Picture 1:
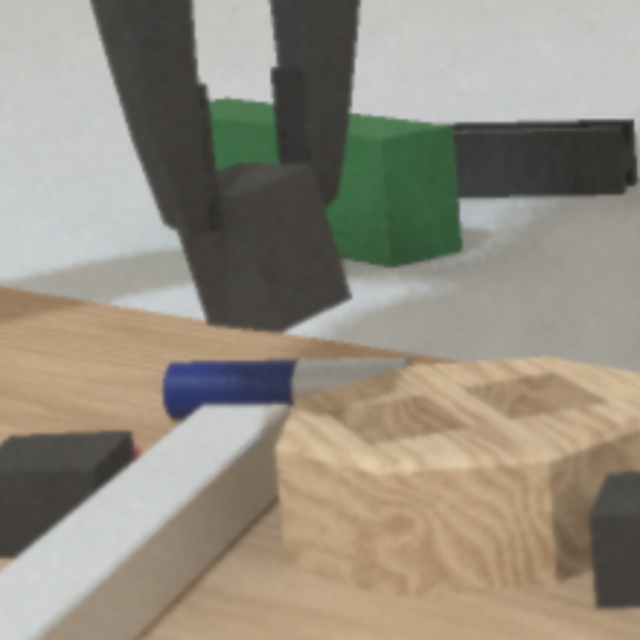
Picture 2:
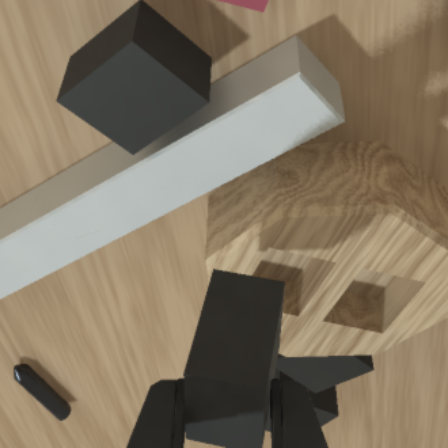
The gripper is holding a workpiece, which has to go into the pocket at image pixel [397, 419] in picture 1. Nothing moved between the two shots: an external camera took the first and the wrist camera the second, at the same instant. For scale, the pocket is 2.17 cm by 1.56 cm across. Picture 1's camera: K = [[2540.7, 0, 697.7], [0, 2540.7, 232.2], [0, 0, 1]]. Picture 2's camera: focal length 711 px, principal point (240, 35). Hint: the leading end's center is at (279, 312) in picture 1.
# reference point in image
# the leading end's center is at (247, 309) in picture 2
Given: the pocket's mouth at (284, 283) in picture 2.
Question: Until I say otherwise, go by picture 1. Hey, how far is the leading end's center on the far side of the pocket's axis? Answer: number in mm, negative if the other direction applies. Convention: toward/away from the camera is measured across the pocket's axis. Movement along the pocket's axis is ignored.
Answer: 8
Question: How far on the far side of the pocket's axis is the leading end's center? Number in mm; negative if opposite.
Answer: 8
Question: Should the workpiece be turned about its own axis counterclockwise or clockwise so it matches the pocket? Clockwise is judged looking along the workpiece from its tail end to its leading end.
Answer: clockwise
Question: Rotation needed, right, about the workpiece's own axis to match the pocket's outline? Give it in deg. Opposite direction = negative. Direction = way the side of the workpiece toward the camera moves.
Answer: -18
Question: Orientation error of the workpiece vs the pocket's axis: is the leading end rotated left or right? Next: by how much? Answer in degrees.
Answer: 12 degrees right
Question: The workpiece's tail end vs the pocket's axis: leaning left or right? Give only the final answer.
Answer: left
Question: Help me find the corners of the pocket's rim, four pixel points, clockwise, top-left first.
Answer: (324, 411), (423, 394), (472, 426), (369, 445)
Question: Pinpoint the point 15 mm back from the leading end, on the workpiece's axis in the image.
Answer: (249, 217)
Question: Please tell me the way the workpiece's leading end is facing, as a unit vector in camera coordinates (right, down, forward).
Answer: [0.25, 0.93, 0.27]
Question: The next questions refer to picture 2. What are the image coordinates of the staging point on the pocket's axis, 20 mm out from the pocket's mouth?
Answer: (289, 372)
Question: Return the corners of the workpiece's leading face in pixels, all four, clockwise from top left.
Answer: (213, 268), (285, 281), (279, 346), (212, 333)
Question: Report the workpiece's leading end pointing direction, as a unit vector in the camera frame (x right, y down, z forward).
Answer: [0.19, -0.52, 0.83]
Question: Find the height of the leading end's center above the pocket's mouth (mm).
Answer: 16
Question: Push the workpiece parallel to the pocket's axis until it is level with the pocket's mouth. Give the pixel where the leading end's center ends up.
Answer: (247, 239)
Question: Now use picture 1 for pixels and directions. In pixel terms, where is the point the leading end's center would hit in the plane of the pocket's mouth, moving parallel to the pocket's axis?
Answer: (289, 416)
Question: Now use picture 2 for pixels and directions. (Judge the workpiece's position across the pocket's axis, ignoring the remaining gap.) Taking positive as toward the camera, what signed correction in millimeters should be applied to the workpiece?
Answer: -16 mm
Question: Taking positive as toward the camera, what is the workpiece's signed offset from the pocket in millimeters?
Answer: +16 mm
